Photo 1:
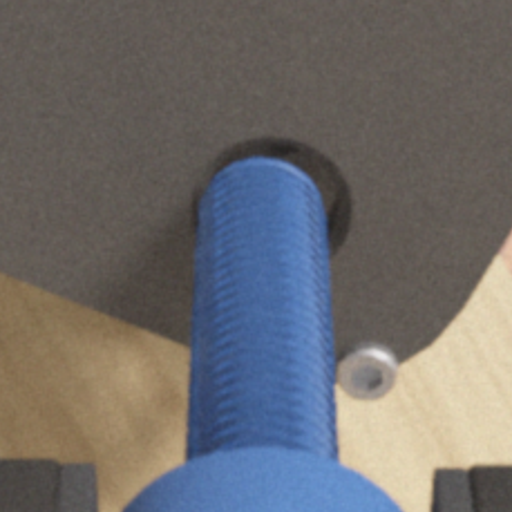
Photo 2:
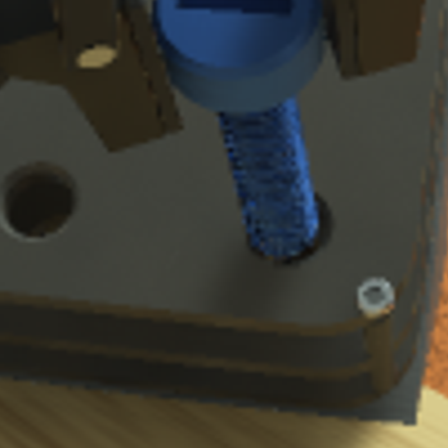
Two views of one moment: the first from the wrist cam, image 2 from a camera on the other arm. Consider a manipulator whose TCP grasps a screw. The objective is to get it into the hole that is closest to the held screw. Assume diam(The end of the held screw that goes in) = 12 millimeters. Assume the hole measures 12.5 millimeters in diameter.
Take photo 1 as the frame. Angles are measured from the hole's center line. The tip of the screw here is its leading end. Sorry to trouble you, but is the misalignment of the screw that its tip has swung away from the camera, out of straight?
Yes
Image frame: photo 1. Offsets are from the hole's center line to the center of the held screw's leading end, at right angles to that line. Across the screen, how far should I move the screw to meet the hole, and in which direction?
0.9 mm to the right
